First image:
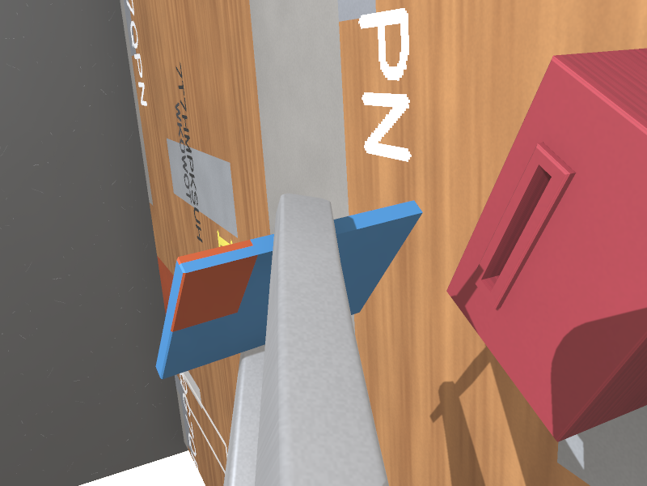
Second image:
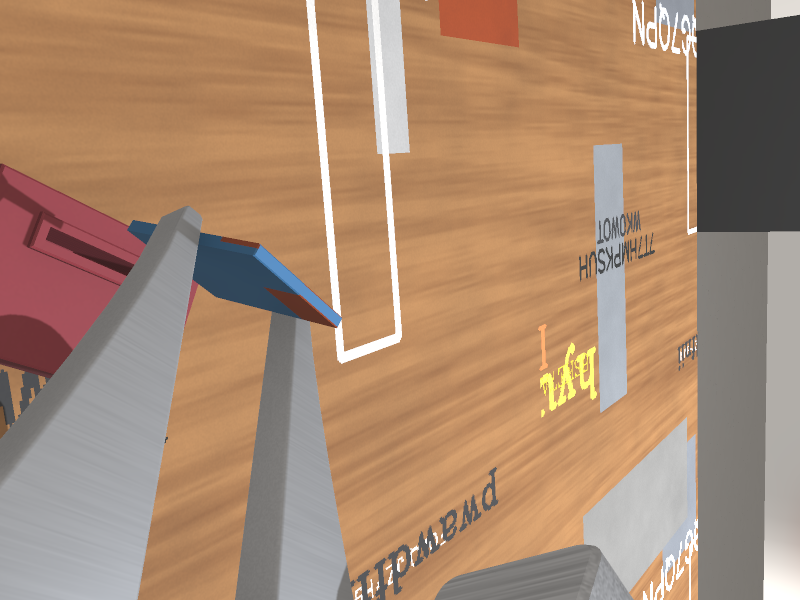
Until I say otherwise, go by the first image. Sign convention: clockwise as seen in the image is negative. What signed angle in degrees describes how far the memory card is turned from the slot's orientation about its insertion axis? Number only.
-9
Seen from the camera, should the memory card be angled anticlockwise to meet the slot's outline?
Yes
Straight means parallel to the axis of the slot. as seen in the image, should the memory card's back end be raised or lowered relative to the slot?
it should be raised.
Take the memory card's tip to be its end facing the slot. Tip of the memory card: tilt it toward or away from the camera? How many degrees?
Toward, 6°
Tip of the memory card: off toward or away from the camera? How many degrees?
Away, 6°
